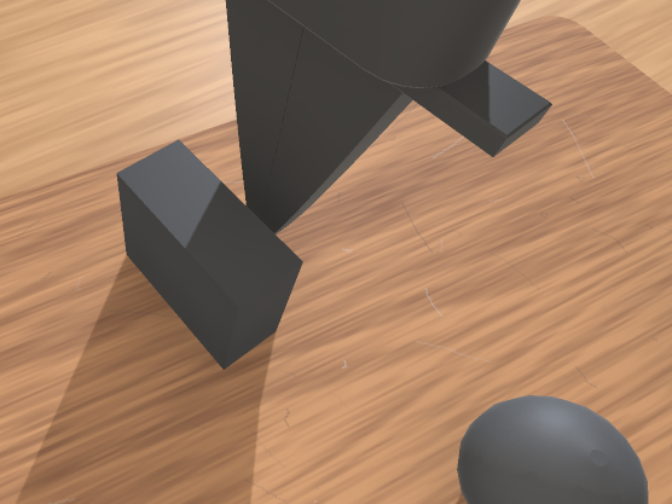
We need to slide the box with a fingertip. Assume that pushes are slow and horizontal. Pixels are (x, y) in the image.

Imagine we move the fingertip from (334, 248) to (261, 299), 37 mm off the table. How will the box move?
It slides, and turns clockwise by about 25° (seen from above).

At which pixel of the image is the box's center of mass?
(201, 257)

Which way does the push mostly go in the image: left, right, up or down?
left
